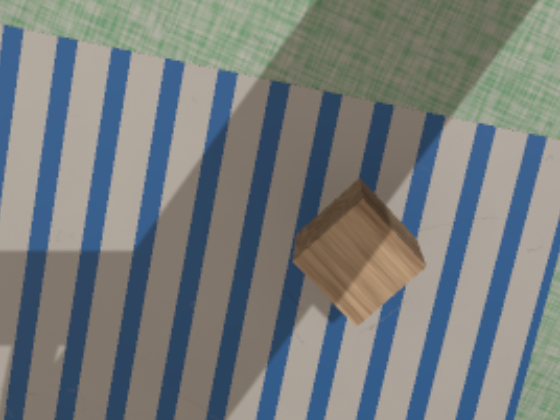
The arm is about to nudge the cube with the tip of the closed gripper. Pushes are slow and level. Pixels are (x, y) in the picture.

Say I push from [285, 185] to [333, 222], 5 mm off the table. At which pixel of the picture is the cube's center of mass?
[358, 249]

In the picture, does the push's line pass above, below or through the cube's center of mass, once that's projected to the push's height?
Through it

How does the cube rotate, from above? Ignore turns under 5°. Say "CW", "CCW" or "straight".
straight
